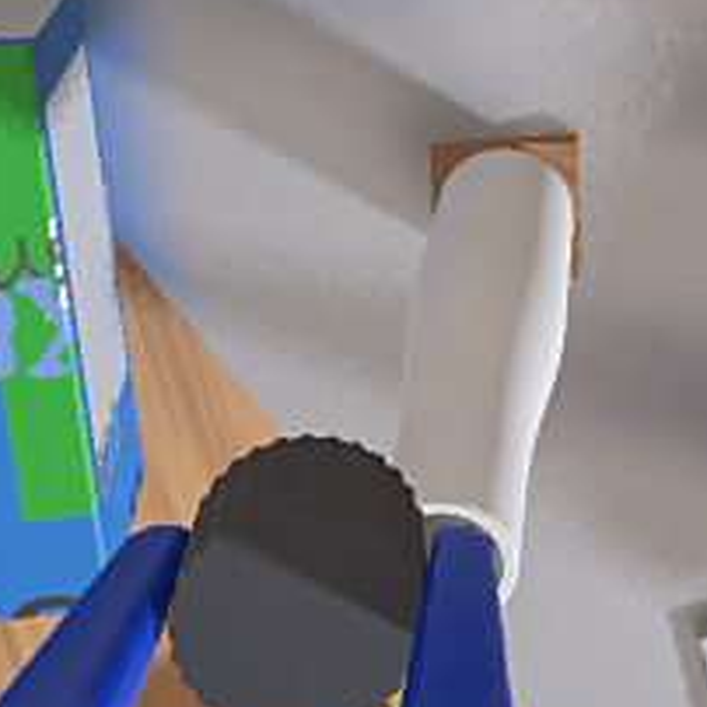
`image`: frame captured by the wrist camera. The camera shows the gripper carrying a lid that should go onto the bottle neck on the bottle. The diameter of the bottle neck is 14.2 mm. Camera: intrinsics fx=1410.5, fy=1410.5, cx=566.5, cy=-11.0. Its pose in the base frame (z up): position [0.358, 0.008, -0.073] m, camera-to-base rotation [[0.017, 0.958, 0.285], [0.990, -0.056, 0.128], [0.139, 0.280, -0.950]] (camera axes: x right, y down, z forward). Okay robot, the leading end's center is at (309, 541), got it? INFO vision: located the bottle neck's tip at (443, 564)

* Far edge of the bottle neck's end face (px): (428, 624)
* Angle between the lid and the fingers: 10.2°
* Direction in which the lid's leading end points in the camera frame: [-0.10, -0.18, 0.98]
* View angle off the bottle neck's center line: 39.4°
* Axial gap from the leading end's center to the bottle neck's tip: 11.4 mm
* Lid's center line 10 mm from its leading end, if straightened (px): (283, 624)
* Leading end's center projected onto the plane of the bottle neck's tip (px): (335, 461)
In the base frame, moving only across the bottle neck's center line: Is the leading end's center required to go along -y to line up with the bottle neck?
No
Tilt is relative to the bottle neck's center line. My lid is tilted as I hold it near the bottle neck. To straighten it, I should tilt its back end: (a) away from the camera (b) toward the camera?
a
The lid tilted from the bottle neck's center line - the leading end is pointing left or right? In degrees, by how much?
Left, 6.1°
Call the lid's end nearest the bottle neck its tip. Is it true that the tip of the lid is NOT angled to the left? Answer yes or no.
no
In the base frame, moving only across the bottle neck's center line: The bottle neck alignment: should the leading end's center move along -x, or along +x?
+x
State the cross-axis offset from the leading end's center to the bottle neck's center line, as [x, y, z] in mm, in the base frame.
[11.5, 9.6, 1.7]
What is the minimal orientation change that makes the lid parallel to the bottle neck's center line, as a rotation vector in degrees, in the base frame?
[8, 6, 1]
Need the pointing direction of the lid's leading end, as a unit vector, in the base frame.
[0.10, 0.04, -0.99]
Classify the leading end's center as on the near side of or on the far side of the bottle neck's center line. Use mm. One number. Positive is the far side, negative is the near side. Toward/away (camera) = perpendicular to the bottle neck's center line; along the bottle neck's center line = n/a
-8.6
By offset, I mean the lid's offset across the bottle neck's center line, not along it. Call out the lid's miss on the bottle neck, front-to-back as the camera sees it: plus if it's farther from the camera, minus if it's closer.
-8.6 mm
